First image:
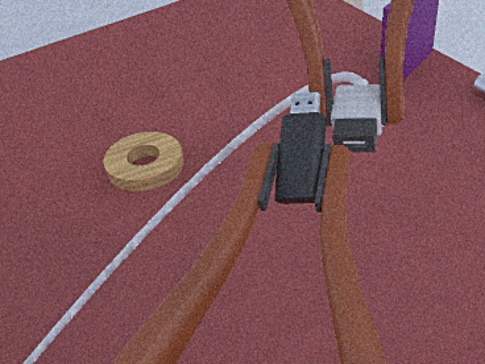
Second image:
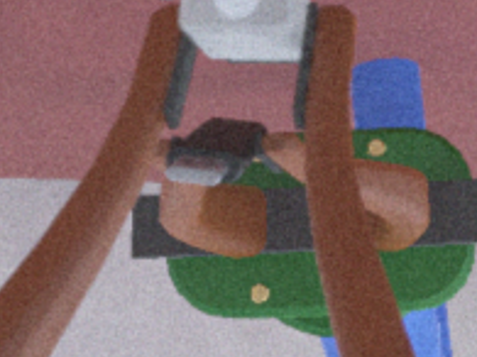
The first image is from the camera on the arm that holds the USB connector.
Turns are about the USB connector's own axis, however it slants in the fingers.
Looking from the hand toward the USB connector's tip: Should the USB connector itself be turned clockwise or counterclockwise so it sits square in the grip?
Clockwise
